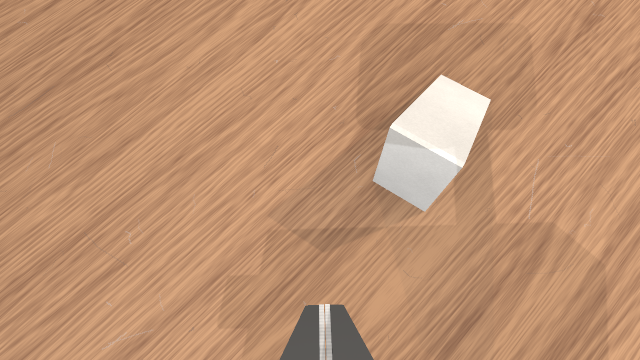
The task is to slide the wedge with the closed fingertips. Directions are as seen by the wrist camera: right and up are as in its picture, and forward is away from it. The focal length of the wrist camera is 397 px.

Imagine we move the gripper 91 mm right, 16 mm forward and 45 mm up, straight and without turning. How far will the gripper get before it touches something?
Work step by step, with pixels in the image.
Path of the gripper's tip: (324, 309) to (608, 153)
Height above the table: 44 mm to 44 mm
Nothing is in the way.
Answer: All the way

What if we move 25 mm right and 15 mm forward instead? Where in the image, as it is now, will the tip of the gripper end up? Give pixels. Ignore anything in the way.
(400, 294)
